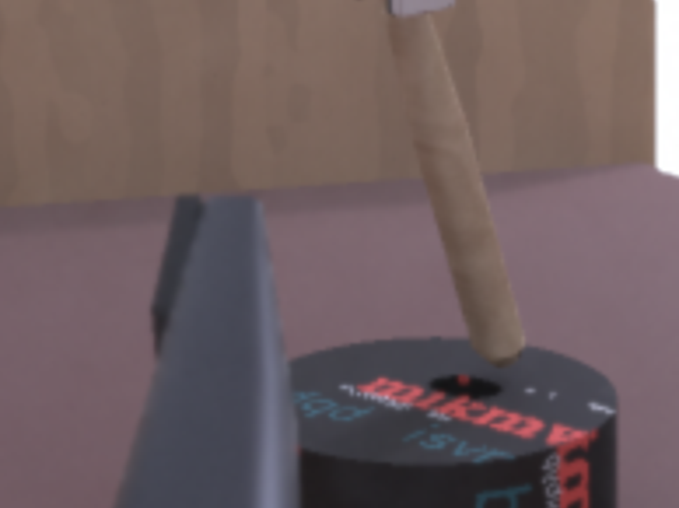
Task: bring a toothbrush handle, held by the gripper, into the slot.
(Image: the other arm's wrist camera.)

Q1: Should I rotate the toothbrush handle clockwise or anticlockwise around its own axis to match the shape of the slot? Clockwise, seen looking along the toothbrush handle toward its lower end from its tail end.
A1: Anticlockwise
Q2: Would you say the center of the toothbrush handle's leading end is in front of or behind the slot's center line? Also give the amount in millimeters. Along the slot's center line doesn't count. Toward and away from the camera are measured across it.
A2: Can't tell exactly from this view: probably between 5.0 mm behind and 15.0 mm behind. I'd look again from closer, or from another side.
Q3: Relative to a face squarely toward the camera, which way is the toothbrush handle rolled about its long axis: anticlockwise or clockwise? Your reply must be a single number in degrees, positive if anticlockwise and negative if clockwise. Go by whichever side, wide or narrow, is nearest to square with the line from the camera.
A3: +27
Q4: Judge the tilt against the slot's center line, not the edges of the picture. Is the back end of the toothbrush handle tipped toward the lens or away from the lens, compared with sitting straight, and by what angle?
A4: Toward the lens, 12°
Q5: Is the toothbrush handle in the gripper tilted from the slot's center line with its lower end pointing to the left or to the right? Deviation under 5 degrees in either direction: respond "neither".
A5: Right
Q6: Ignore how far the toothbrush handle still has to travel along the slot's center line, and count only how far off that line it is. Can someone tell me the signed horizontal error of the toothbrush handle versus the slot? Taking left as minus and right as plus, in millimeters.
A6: +8.7 mm
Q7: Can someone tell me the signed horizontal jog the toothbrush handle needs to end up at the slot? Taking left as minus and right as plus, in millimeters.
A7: -8.7 mm
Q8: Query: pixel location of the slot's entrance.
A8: (465, 386)
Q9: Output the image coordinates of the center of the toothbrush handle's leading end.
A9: (502, 358)
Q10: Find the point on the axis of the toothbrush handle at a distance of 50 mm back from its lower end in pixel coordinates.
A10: (448, 165)
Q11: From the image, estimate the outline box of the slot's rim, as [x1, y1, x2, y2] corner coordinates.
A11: [428, 375, 502, 398]
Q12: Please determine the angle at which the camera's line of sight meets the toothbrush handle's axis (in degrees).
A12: 61 degrees
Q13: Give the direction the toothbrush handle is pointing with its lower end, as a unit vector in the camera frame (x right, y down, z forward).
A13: [0.28, 0.91, 0.30]
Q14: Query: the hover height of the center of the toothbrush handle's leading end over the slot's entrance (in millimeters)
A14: 3.6 mm
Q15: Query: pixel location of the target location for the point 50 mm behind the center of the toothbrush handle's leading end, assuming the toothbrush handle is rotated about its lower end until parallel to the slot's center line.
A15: (498, 146)
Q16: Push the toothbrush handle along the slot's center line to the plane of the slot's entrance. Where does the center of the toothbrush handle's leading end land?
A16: (502, 373)
